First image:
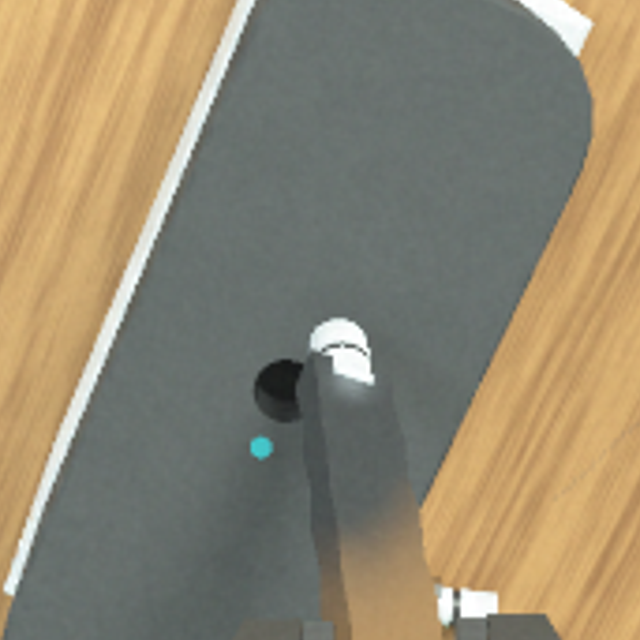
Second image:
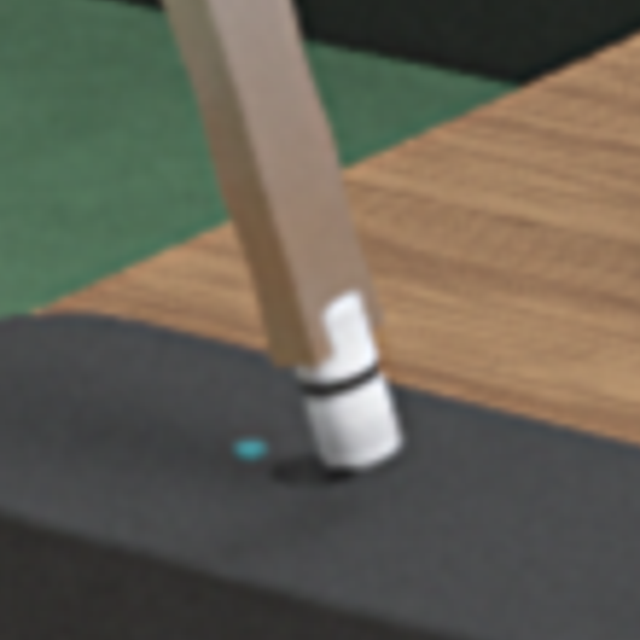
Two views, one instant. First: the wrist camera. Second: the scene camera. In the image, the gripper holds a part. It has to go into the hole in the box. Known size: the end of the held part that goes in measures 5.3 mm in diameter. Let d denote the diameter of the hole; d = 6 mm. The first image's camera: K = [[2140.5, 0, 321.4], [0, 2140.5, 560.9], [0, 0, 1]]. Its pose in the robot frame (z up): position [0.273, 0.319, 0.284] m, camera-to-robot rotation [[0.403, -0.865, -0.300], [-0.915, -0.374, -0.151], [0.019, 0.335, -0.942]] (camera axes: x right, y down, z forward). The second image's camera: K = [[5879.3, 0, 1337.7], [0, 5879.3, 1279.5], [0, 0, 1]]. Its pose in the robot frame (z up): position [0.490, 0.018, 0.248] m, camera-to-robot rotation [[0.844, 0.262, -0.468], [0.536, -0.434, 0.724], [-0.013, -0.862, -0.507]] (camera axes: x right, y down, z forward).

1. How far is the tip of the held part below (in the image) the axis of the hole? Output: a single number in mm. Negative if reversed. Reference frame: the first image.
-5.2
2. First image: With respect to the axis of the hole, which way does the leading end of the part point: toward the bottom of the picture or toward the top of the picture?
Up
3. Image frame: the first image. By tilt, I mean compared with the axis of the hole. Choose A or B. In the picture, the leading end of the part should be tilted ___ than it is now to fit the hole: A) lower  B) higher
A
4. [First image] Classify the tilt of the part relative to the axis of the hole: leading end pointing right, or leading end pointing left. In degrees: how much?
Left, 2.3°
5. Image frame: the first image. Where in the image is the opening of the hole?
[285, 391]
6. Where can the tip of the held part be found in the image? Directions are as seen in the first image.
[337, 345]
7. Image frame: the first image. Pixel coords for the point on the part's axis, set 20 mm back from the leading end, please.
[353, 443]
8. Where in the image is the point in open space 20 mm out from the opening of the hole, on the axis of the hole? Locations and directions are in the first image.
[286, 453]
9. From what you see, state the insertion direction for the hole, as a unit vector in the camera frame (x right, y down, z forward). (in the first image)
[-0.02, -0.34, 0.94]
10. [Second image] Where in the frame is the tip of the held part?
[361, 450]
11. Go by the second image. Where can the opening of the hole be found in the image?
[314, 469]
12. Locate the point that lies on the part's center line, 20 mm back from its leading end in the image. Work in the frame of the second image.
[279, 174]
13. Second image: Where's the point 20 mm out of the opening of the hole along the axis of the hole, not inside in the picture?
[283, 192]
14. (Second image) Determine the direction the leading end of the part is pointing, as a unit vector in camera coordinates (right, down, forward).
[0.19, 0.84, 0.51]
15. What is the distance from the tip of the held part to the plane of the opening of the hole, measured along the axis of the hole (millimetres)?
3.6 mm
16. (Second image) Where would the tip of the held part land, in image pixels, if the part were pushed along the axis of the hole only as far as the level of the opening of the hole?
[366, 499]
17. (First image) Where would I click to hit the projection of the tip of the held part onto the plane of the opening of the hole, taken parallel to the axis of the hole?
[336, 336]
